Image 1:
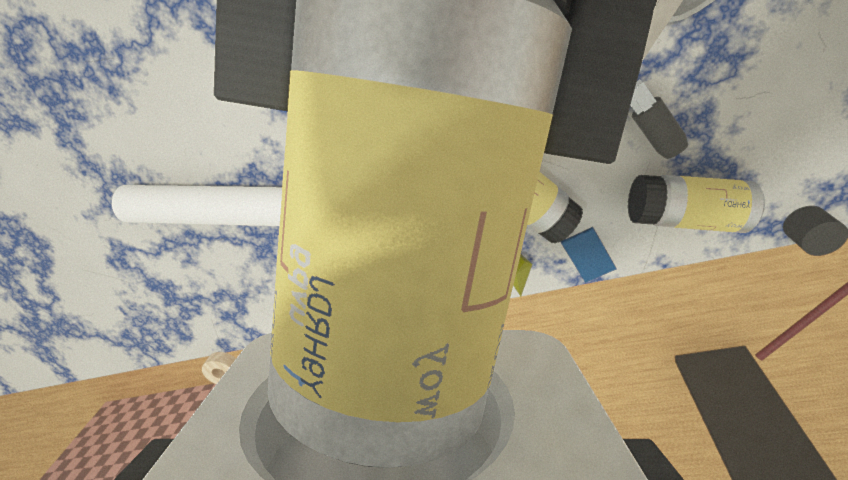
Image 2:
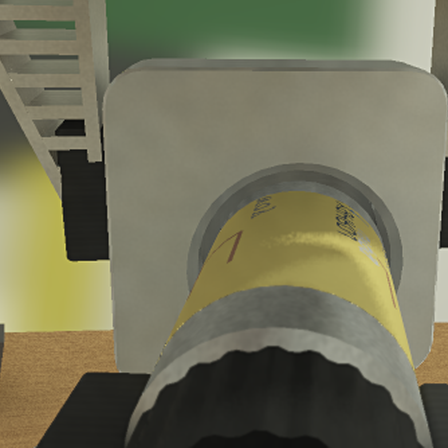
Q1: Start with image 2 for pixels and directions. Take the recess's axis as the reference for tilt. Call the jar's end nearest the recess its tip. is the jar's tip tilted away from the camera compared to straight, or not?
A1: yes
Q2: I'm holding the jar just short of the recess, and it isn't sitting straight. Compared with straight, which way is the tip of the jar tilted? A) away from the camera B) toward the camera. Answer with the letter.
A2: A
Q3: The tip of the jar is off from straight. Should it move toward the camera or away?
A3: toward
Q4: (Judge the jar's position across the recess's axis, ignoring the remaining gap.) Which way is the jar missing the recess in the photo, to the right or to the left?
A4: It's missing it to the right.
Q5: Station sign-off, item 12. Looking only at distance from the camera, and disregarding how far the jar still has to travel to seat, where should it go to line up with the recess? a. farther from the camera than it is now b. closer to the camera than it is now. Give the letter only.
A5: a
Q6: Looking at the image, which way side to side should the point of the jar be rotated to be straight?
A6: Left
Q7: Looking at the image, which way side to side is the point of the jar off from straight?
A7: Right
